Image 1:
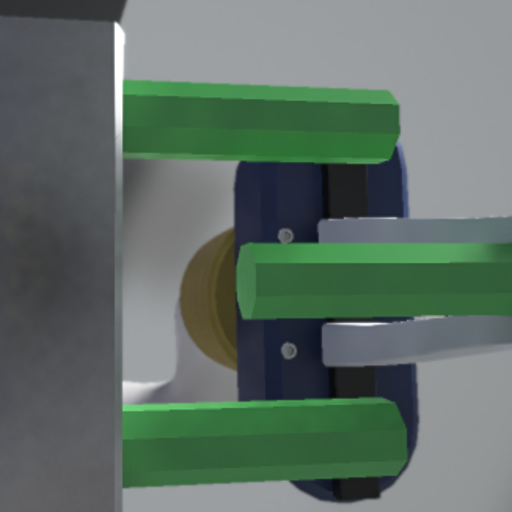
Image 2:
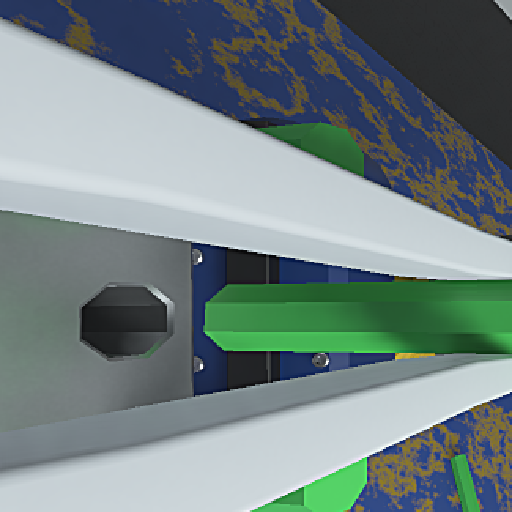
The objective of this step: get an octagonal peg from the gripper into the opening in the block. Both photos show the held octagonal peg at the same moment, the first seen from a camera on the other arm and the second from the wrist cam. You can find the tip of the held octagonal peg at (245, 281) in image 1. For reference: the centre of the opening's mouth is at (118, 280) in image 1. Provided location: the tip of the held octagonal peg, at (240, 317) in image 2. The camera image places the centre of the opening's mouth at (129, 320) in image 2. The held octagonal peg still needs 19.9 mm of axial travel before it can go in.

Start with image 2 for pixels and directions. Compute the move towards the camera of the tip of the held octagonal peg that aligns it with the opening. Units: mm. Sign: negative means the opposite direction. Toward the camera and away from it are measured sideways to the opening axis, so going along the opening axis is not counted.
+4
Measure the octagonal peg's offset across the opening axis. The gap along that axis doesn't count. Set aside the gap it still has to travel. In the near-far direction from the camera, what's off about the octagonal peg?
It's too far from the camera.
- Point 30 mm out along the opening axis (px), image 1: (297, 279)
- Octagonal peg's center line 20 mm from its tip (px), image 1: (365, 280)
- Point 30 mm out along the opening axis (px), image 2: (260, 319)
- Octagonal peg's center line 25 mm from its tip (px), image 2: (353, 317)
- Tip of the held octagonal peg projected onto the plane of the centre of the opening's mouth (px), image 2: (157, 318)
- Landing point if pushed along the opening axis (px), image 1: (120, 281)
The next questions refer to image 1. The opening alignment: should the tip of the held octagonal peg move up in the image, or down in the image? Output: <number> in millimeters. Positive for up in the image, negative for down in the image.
0
